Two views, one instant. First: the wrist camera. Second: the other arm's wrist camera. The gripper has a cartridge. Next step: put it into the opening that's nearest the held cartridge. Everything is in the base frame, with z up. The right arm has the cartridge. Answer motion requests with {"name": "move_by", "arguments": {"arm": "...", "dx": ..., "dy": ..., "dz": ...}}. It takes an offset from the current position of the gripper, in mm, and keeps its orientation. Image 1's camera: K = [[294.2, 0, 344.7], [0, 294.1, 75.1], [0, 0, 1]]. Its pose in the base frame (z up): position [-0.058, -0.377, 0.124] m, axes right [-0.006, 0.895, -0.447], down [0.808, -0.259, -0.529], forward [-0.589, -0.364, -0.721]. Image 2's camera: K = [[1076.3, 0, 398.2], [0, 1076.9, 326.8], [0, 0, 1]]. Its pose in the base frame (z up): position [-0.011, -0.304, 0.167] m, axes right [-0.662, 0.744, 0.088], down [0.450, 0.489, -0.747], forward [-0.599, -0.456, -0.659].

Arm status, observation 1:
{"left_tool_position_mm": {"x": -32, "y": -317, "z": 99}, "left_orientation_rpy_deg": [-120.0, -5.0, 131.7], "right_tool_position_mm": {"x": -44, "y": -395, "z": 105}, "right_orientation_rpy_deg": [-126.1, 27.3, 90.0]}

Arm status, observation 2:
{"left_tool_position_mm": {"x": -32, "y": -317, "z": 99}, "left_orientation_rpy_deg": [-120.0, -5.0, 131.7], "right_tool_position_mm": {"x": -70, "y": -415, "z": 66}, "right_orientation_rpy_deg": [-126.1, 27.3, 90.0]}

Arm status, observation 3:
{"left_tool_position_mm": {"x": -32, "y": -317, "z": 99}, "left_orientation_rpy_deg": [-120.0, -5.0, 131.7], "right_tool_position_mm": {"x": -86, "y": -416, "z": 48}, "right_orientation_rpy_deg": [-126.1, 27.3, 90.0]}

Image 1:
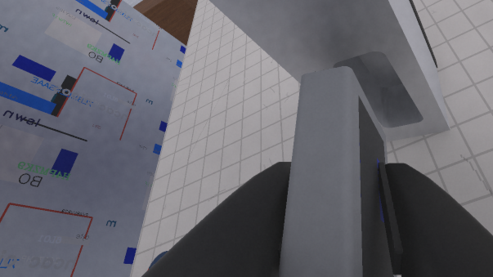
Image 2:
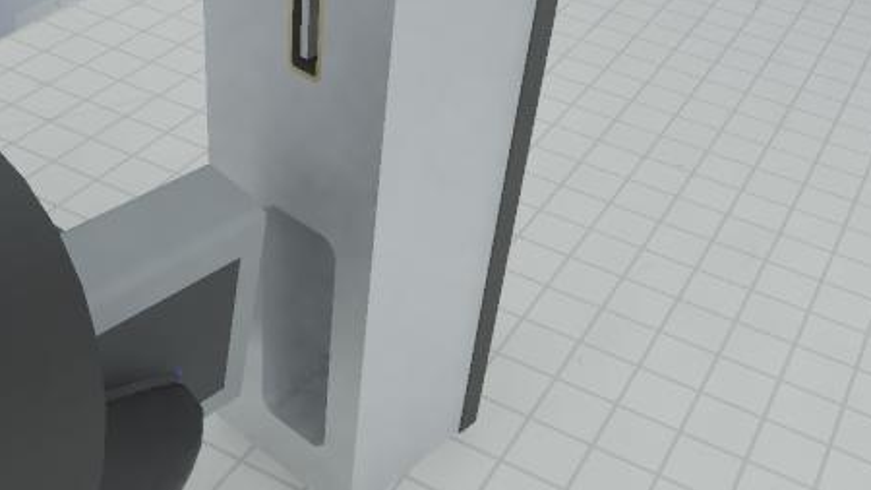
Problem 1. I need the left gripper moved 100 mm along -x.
{"name": "move_by", "arguments": {"arm": "left", "dx": -100, "dy": 0, "dz": 0}}

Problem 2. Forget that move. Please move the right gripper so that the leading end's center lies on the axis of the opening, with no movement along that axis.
{"name": "move_by", "arguments": {"arm": "right", "dx": 0, "dy": 9, "dz": -10}}
